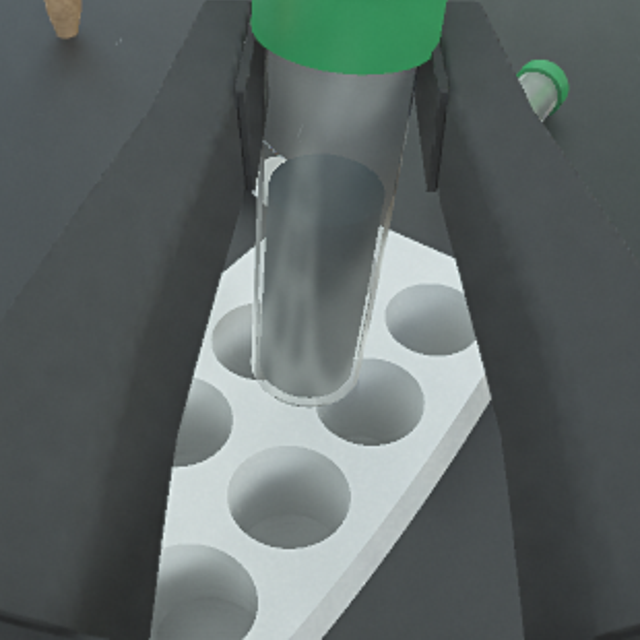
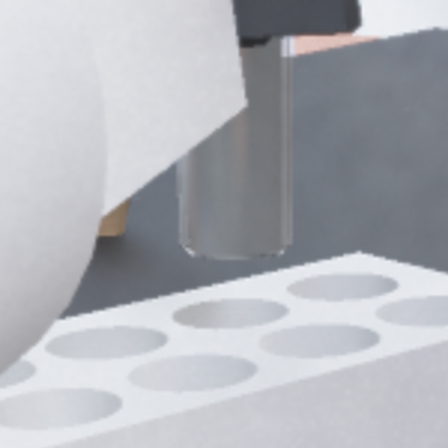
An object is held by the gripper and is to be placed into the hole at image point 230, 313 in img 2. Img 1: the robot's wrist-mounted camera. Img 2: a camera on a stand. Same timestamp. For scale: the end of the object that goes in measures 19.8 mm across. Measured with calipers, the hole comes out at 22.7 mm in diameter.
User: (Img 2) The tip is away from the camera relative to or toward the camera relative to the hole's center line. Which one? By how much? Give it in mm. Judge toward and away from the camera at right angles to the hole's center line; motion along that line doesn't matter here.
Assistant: Toward, 22 mm
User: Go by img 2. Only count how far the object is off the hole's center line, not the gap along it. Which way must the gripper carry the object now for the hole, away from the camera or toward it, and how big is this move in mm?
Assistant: Away from the camera, 22 mm.
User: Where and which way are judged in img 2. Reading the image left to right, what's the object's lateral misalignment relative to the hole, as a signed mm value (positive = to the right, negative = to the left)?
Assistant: +2 mm
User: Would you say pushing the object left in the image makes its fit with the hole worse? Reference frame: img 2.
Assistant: No
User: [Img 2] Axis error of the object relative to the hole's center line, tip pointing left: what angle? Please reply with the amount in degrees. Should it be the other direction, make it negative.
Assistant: +3
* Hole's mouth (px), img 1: (262, 339)
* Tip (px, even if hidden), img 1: (305, 366)
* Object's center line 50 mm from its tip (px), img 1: (331, 147)
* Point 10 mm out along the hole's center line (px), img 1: (261, 310)
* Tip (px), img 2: (235, 248)
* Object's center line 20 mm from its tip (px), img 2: (233, 134)
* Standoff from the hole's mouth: 18 mm
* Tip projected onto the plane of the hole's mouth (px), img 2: (242, 343)
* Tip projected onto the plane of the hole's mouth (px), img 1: (304, 416)
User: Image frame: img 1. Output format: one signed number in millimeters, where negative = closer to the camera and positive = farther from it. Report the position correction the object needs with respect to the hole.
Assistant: 21
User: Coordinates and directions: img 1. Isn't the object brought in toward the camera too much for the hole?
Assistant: Yes
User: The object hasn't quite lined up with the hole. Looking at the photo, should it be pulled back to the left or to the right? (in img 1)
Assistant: It should be pulled back to the left.
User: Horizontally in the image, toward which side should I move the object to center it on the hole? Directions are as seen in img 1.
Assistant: The left.
